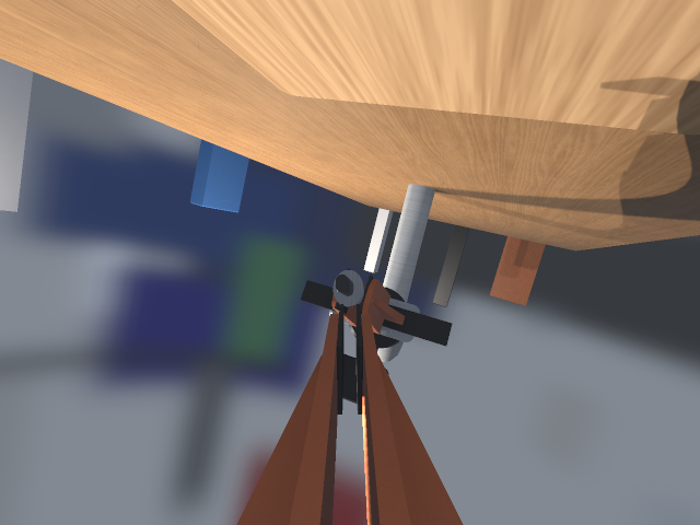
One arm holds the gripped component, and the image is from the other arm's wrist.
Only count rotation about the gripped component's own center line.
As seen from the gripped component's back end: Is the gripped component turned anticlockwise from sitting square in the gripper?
no
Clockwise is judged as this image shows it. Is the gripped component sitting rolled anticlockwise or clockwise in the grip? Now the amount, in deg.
16° anticlockwise
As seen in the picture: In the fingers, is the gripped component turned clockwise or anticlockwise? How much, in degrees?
16° anticlockwise
